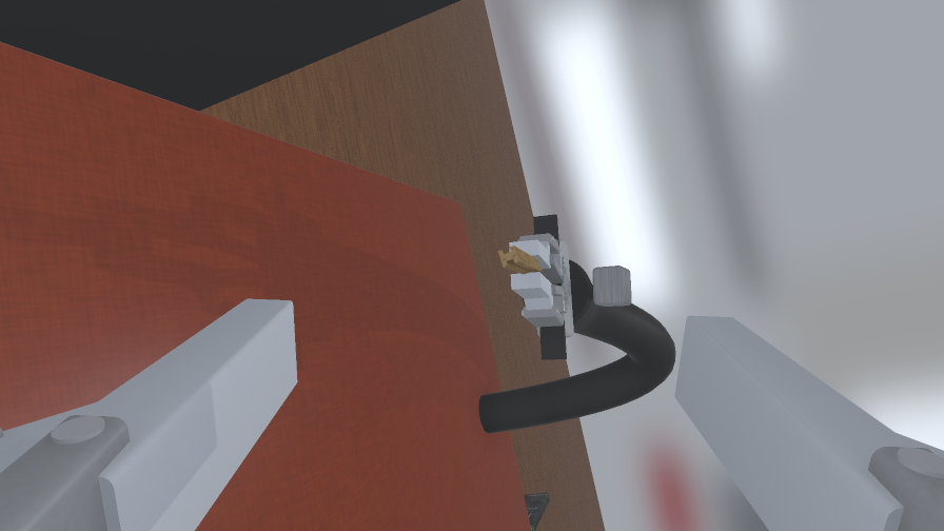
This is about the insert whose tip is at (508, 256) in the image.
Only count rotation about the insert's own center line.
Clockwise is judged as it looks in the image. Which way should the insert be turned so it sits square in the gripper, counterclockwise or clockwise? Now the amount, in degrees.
15° clockwise
